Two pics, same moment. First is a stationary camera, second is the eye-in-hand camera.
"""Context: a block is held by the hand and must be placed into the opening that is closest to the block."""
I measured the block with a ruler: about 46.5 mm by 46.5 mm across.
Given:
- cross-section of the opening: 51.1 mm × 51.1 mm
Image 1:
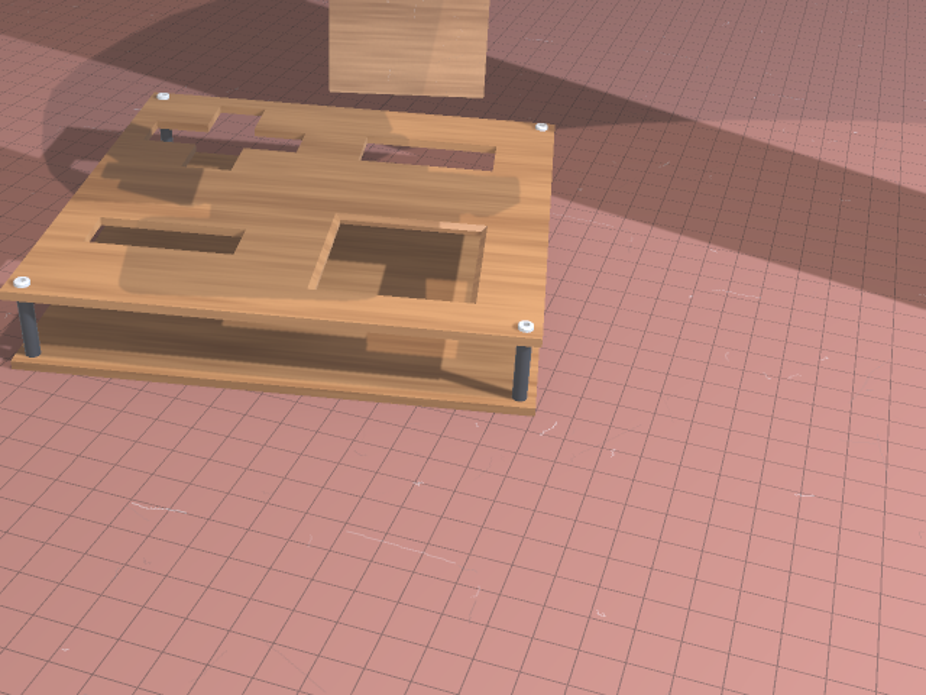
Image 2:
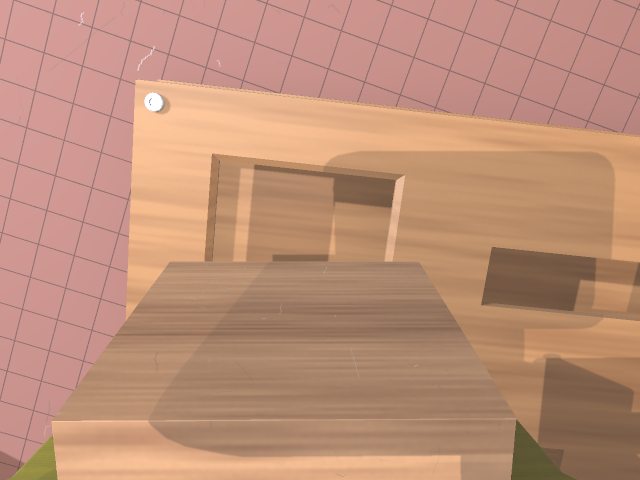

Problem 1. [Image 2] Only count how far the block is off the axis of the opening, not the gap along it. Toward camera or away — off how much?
6 mm away from the camera.
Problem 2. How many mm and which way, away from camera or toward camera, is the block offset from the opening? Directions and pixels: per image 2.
6 mm away from the camera.
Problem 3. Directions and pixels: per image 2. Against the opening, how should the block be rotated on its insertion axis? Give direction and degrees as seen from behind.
Clockwise 6°
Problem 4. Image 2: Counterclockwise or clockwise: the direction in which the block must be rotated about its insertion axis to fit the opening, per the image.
clockwise
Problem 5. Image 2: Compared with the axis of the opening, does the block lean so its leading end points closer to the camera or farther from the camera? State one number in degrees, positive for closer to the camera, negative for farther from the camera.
0
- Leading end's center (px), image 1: [407, 67]
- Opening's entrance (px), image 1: [401, 255]
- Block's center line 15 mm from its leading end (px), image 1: [409, 21]
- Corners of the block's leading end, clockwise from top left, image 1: [338, 39], [478, 45], [483, 98], [329, 92]
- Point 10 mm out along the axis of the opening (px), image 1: [402, 229]
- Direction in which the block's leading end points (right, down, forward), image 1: [-0.05, 0.84, 0.54]
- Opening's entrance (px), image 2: [299, 257]
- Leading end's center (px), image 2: [295, 375]
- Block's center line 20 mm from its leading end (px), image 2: [293, 429]
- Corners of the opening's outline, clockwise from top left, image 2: [218, 161], [397, 180], [373, 345], [206, 329]
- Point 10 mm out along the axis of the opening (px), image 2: [298, 266]
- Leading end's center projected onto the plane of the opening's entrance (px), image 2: [298, 275]
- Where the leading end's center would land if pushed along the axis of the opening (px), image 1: [402, 247]
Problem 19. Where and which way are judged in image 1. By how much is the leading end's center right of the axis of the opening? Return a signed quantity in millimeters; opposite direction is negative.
0
